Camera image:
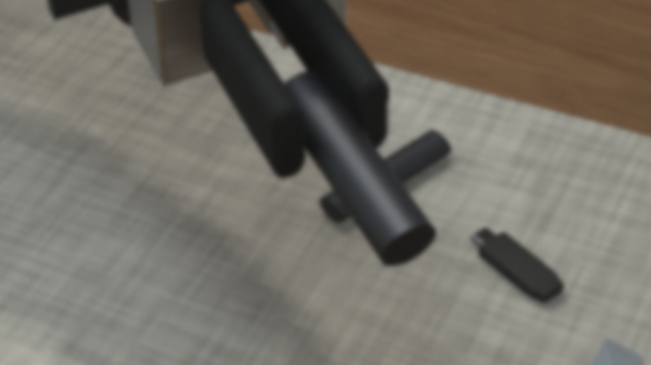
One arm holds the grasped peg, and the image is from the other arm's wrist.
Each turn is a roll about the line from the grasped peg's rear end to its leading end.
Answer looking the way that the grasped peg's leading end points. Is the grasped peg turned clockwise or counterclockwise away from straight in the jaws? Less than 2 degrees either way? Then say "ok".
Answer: Clockwise
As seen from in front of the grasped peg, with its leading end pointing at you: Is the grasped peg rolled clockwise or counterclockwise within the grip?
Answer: Counterclockwise
